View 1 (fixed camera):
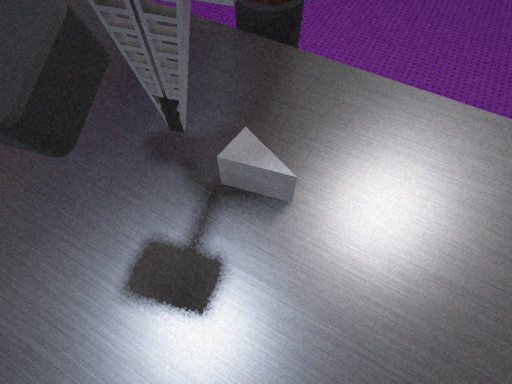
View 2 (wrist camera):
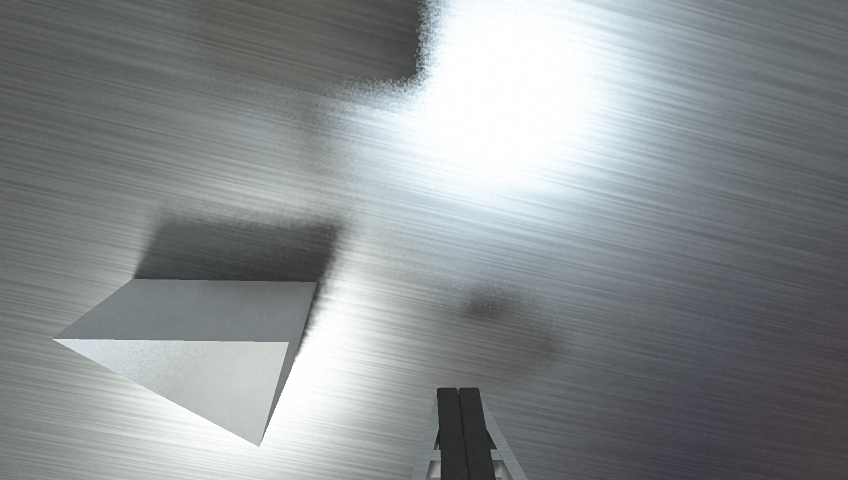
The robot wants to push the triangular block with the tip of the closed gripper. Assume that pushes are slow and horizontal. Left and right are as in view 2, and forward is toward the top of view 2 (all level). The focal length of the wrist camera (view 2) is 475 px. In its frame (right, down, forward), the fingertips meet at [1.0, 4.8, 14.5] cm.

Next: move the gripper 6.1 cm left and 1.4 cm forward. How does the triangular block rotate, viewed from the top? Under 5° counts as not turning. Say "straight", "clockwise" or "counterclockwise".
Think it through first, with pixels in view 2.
The push goes from [457, 396] to [250, 358].
In view 2, it goes mostly left.
The center of mass is at [227, 341]. Projected to the push's height, it's at [219, 353].
The push's line passes through the center of mass.
Pushing left, through the center of mass, slides it with almost no turn.
Answer: straight

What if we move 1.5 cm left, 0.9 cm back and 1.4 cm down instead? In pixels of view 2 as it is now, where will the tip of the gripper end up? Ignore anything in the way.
[409, 391]
